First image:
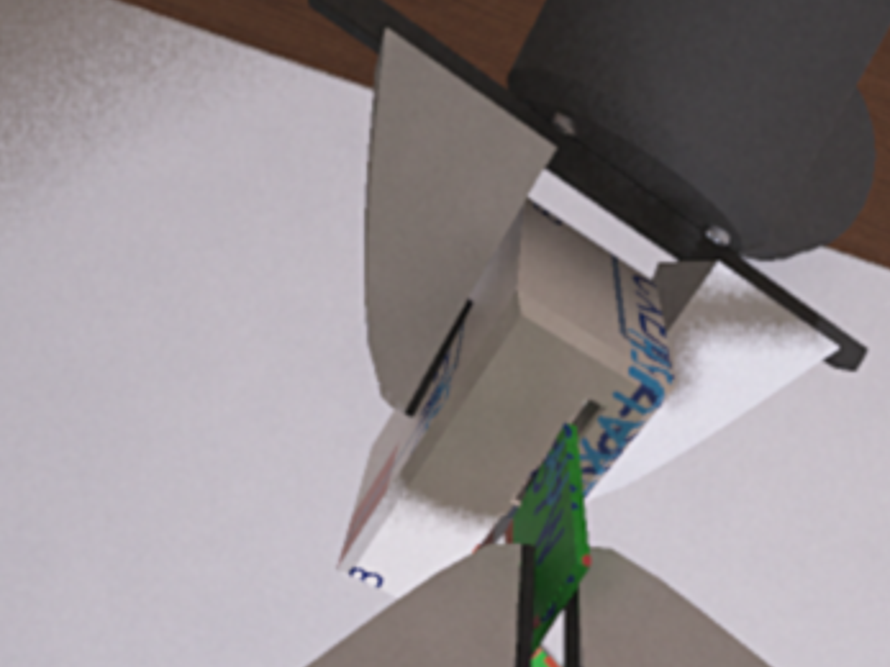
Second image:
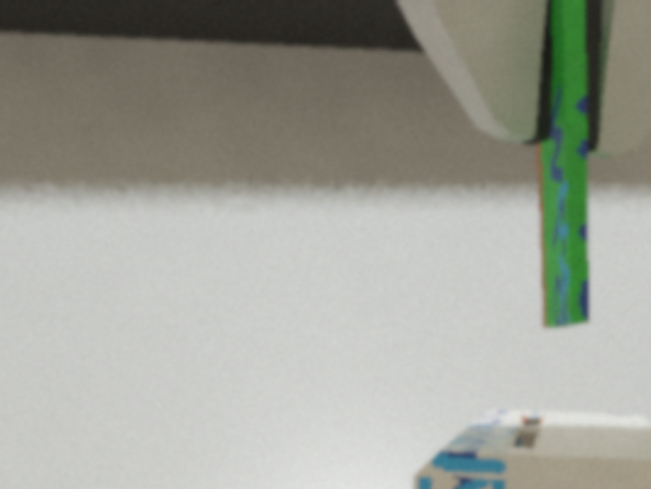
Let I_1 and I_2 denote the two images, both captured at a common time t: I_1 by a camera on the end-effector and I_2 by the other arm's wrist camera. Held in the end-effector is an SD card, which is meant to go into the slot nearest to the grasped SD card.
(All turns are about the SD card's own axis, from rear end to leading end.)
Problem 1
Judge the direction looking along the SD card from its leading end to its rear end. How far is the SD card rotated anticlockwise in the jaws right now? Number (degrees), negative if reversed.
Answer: 23
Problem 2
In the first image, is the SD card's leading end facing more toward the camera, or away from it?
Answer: Away
